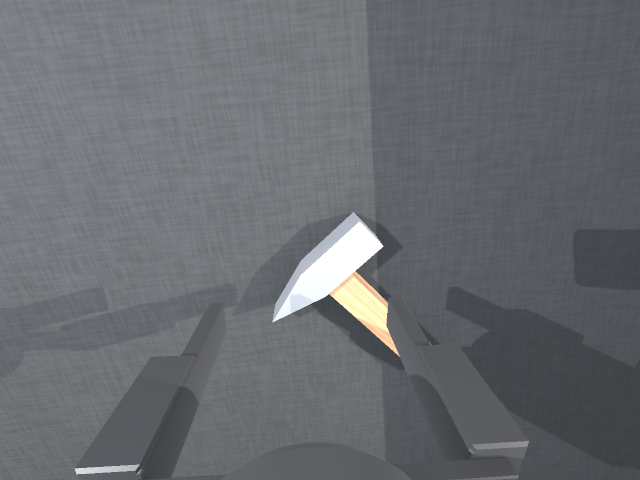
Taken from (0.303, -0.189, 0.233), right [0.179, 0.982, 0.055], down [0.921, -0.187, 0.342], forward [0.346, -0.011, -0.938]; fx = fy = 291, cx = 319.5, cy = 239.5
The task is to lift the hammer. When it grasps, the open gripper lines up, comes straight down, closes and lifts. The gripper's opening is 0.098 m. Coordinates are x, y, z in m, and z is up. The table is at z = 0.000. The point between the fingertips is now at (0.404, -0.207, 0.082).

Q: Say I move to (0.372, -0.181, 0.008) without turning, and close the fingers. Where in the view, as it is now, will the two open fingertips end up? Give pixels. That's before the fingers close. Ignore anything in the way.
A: (268, 223) and (389, 220)

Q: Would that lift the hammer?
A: No.

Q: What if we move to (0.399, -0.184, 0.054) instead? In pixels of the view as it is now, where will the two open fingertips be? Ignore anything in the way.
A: (266, 280) and (407, 276)

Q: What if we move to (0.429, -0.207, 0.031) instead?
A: (250, 305) and (373, 301)

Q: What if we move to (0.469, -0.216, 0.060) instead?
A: (246, 373) and (375, 367)

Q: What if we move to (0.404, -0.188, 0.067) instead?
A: (260, 298) and (409, 293)

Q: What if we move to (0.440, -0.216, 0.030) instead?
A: (243, 318) and (363, 313)

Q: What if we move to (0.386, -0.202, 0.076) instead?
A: (226, 284) and (389, 279)

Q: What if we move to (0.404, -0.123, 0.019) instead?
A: (348, 251) and (467, 248)
